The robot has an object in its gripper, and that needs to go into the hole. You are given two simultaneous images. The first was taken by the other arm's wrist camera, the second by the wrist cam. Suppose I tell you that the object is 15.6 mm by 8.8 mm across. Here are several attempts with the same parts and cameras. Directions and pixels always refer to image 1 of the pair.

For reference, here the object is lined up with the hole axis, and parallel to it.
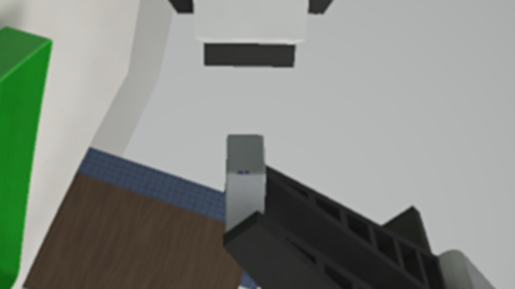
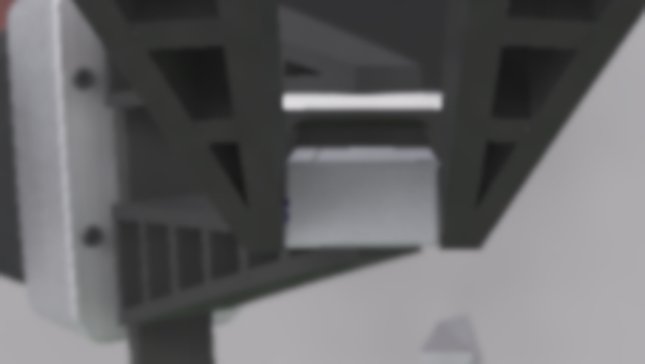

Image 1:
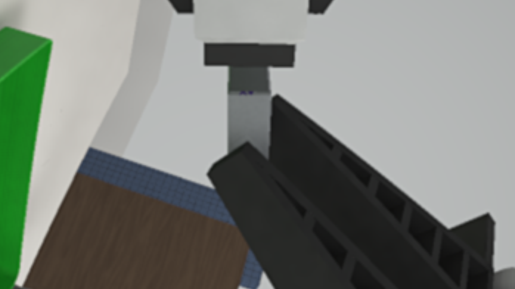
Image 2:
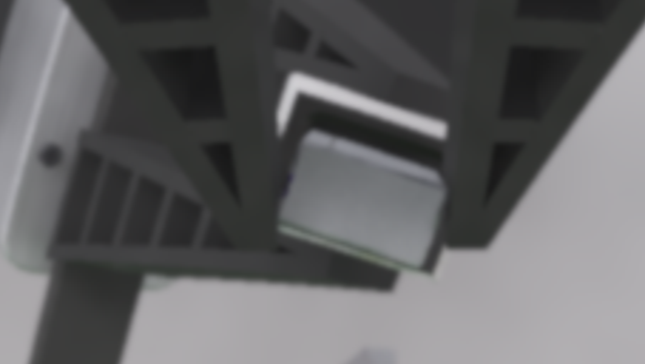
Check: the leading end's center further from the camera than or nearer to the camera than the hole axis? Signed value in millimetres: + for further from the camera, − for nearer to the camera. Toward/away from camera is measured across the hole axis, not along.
-0.6
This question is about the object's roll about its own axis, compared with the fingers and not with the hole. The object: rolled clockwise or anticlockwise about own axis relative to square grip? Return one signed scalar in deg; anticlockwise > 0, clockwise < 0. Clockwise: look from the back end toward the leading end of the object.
-19
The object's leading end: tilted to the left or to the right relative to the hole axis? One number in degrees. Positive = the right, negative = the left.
0
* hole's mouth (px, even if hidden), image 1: (248, 41)
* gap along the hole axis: 7.4 mm

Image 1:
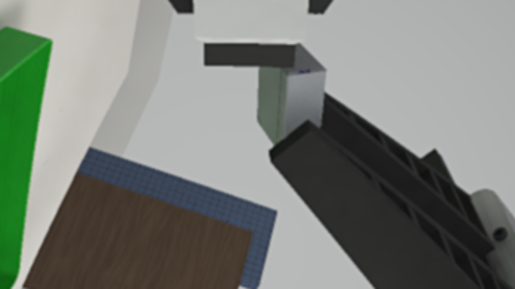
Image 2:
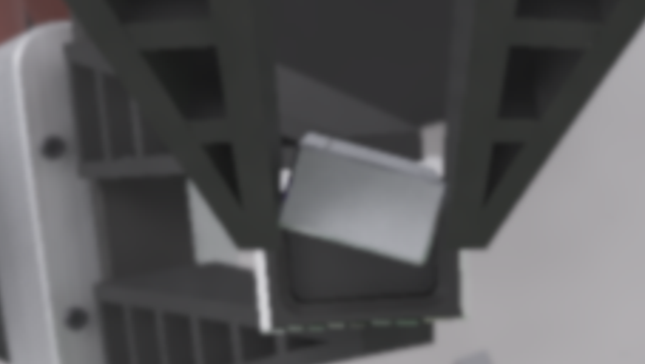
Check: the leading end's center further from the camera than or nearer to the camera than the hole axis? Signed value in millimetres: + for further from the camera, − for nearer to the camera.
+1.1
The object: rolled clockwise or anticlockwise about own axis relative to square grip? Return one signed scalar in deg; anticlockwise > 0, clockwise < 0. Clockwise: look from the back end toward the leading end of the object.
-16
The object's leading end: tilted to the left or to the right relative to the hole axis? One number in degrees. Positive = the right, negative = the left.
0
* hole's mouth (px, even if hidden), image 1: (248, 41)
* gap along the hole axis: 3.0 mm

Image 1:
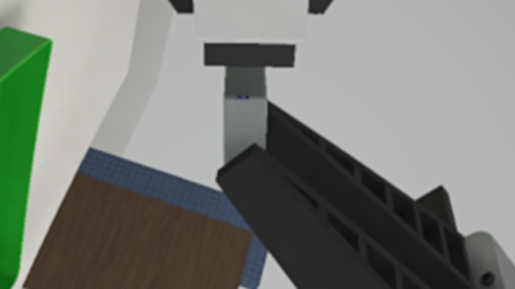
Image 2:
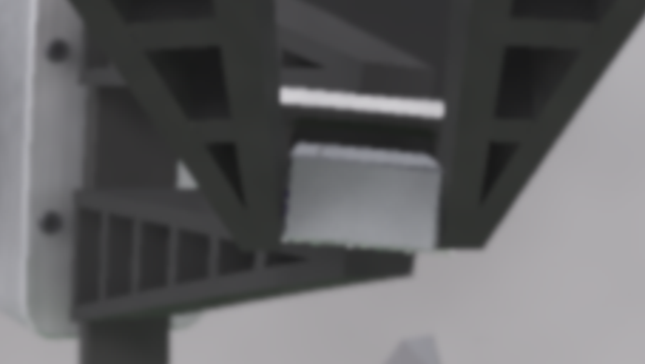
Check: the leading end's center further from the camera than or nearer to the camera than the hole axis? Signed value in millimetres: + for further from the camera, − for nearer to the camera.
-0.2
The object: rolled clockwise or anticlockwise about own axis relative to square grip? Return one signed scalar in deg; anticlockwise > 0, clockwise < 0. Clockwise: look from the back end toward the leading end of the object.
-6
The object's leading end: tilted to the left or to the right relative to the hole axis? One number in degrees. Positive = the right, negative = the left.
0
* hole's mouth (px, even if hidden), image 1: (248, 41)
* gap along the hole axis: 8.8 mm

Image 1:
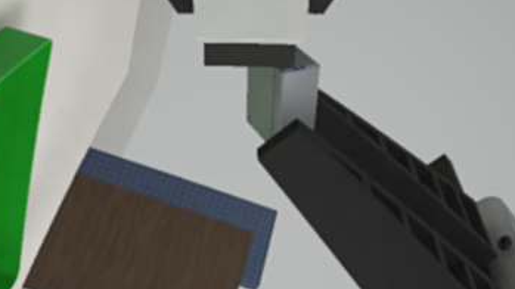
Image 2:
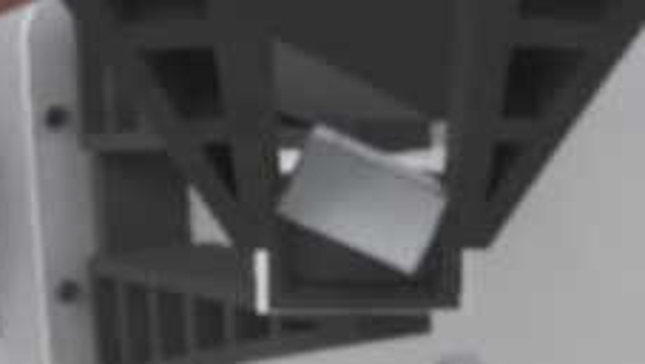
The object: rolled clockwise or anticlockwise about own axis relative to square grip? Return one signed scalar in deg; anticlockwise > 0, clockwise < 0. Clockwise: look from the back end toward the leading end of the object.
-26
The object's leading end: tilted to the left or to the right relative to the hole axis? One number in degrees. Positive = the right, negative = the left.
0
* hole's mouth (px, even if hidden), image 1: (248, 41)
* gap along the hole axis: 2.0 mm
